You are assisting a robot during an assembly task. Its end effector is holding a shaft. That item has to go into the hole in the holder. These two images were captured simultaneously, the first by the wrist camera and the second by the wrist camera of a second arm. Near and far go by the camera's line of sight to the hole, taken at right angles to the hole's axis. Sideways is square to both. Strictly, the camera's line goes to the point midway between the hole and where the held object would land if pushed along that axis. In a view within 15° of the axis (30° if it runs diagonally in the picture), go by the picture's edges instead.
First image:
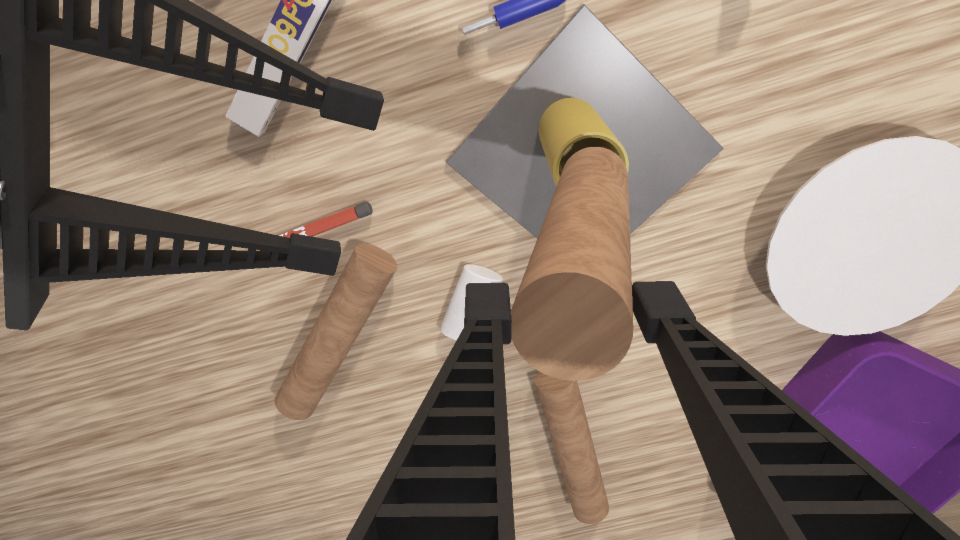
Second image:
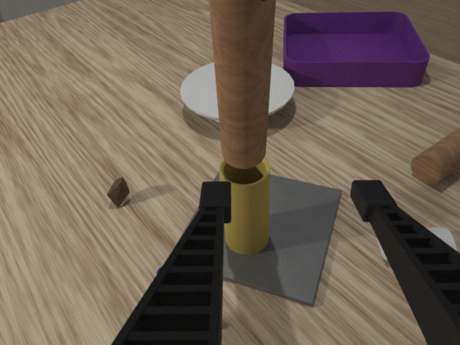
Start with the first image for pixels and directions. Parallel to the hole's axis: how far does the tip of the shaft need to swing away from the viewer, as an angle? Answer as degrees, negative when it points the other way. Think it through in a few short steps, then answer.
Tip at (594, 179)
50 mm back along its center line: (587, 218)
If it were straight, that would be at (619, 228)
The difference has a component of 21.9 px toward the viewer
At about 2.71 px/mm, that's 21.9 / 2.71 = 8.1 mm
Its tail end leans asin(8.1 / 50) = 9° that way, so its tip points away from the viewer
So: -9
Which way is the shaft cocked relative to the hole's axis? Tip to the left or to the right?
right
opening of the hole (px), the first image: (590, 169)
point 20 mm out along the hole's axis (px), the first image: (598, 184)
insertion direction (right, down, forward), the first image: [0.00, -0.46, 0.89]
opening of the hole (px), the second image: (244, 167)
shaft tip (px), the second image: (243, 150)
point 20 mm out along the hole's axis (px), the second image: (243, 143)
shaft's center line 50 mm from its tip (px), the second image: (243, 90)
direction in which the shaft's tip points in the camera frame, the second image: [0.03, 0.56, 0.83]
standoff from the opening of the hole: 15.0 mm
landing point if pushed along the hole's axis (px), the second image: (244, 168)
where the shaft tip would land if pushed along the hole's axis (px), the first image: (588, 168)
